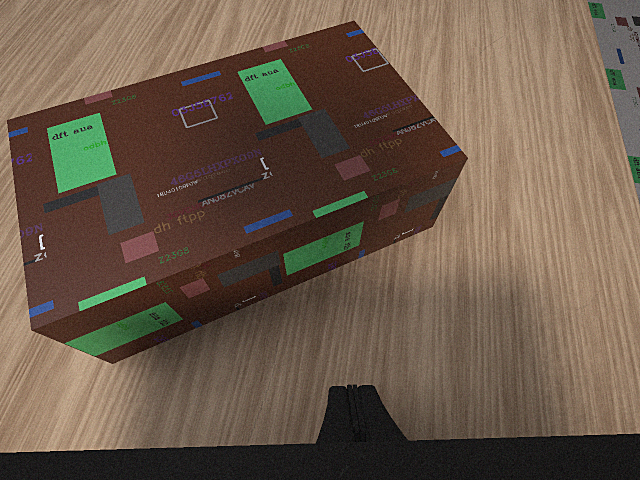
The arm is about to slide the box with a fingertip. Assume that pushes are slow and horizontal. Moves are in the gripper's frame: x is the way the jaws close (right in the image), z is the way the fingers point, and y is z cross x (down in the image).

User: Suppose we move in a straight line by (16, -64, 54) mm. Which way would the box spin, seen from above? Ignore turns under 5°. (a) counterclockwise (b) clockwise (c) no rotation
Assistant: a
